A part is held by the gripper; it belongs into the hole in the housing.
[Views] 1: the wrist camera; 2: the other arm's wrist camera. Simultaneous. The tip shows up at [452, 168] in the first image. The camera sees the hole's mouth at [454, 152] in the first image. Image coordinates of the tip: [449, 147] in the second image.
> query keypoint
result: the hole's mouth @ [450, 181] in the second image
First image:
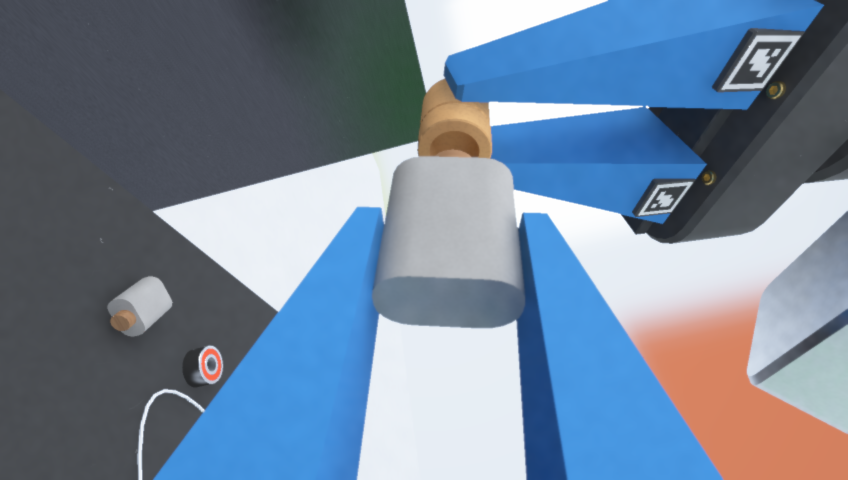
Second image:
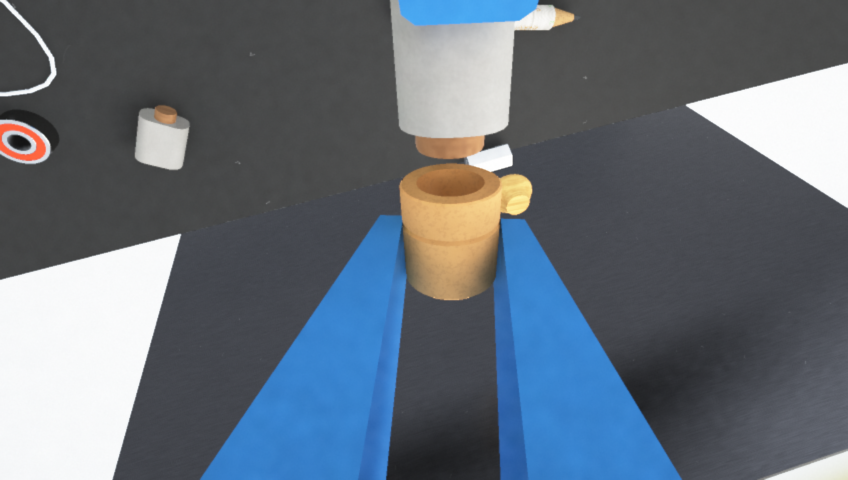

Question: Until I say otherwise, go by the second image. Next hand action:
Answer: It's lined up and straight, so push it straight in.
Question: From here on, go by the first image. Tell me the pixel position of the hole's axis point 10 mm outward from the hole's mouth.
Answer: [453, 175]
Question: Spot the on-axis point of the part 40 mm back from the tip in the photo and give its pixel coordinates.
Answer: [448, 291]
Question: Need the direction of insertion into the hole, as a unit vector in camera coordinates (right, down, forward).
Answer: [0.06, -0.76, 0.65]
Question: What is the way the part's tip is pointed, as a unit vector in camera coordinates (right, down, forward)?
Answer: [0.06, -0.76, 0.65]
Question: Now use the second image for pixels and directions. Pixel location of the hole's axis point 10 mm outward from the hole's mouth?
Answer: [450, 134]
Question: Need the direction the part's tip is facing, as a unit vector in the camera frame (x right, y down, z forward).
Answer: [0.04, 0.85, 0.53]
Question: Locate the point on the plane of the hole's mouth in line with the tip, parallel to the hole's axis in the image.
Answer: [450, 181]
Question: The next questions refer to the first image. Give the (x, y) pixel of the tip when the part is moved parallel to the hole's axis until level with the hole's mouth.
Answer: [453, 152]
